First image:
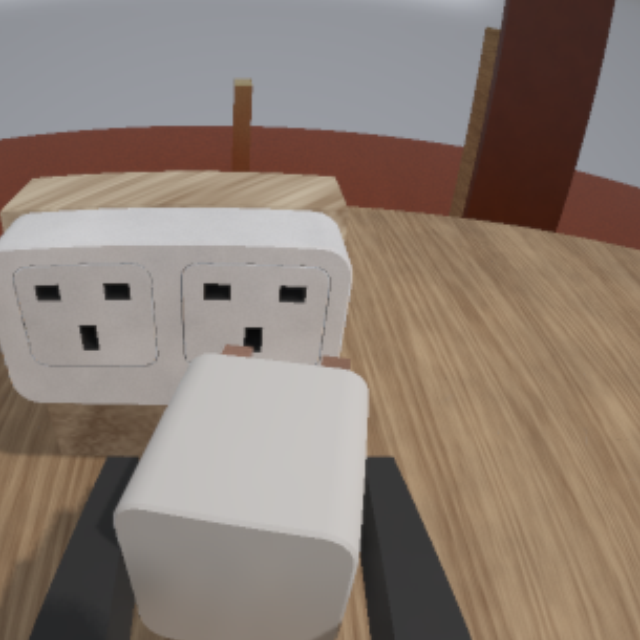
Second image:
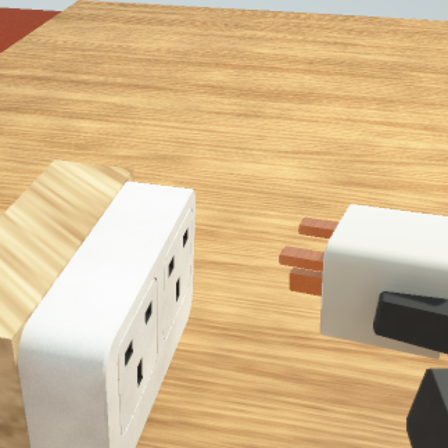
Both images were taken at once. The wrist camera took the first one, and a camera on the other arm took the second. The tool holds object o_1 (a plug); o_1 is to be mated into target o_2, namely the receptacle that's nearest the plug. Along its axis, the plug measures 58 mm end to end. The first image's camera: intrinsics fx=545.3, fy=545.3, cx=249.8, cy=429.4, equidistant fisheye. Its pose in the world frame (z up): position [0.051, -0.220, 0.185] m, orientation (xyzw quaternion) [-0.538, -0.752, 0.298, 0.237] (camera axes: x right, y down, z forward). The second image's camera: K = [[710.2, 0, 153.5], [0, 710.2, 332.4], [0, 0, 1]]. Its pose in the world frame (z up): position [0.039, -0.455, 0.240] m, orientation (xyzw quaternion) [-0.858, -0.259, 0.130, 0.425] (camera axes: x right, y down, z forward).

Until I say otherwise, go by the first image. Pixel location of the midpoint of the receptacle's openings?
(253,319)
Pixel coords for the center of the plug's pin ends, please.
(285,391)
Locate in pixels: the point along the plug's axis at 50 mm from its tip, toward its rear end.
(241,562)
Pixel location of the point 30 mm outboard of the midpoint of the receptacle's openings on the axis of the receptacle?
(254,383)
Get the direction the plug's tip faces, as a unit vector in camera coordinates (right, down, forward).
[0.20, -0.63, 0.75]
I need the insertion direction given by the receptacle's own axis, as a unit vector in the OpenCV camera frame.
[0.00, -0.71, 0.70]
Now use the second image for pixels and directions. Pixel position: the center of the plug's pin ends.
(290,261)
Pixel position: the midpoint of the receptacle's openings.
(178,273)
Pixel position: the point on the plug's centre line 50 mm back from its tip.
(431,285)
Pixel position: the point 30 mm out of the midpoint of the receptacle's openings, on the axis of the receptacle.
(255,284)
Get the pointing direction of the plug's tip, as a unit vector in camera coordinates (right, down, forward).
[-0.89, -0.21, 0.41]
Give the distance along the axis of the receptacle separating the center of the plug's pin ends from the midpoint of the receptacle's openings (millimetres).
41.4 mm
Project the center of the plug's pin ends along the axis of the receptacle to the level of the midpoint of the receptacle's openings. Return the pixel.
(182,247)
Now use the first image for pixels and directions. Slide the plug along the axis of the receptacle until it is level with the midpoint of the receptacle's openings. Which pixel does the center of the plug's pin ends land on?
(278,299)
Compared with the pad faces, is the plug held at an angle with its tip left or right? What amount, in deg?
Right, 11.3 degrees
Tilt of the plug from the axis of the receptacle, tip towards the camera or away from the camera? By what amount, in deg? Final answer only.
Away, 5.9 degrees
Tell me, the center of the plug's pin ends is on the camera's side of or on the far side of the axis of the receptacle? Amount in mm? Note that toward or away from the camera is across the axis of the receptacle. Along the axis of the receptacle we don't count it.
Camera's side, 6.9 mm
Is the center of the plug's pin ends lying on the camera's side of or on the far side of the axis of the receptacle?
Camera's side
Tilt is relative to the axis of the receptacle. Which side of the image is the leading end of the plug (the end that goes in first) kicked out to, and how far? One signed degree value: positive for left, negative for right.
-11.0°
